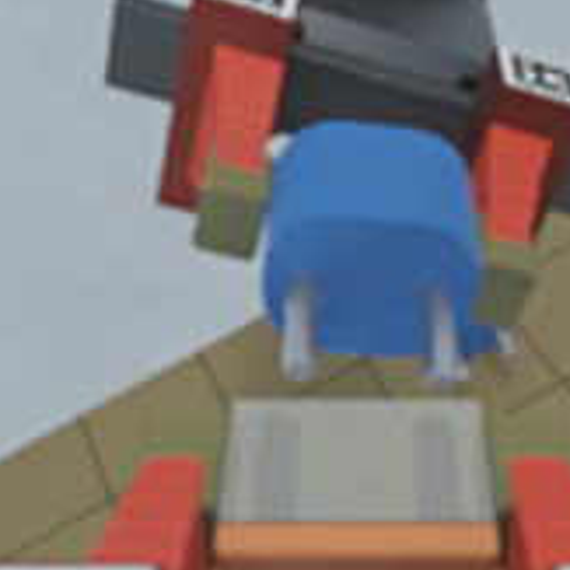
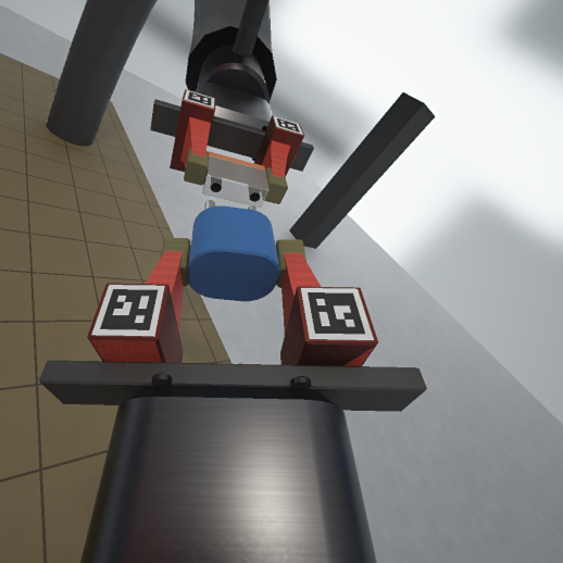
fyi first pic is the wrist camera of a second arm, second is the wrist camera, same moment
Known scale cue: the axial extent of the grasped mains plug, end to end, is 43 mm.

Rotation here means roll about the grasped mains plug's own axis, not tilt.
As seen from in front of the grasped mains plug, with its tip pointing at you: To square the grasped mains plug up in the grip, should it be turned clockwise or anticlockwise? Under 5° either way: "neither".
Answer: clockwise
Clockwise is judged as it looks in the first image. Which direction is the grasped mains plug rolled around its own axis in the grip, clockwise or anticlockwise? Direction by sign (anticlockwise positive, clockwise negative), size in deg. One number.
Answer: 9.4
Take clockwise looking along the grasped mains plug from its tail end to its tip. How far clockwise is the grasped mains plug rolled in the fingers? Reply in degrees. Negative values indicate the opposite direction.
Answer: 9.4
